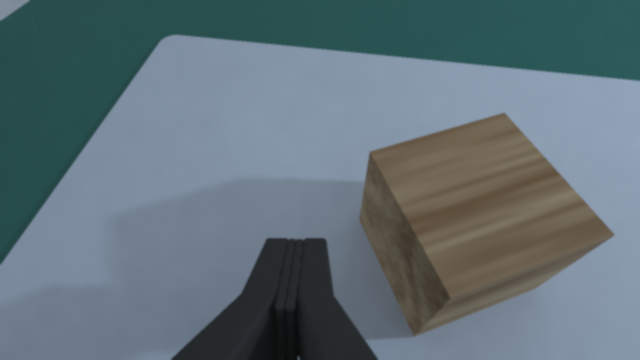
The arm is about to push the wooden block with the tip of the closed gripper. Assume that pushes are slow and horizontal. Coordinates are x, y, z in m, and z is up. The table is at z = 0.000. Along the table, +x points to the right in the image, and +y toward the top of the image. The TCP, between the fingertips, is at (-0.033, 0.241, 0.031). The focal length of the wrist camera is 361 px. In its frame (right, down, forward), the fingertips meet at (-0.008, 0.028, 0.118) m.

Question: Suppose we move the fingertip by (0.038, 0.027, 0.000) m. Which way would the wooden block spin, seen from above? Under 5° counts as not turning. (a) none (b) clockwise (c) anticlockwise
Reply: b

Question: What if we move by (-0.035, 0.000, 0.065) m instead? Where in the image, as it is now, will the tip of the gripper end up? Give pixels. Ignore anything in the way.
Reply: (80, 135)

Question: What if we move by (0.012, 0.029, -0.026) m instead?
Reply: (332, 224)

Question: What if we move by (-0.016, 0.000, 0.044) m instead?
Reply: (214, 195)

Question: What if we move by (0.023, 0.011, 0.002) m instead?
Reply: (365, 233)
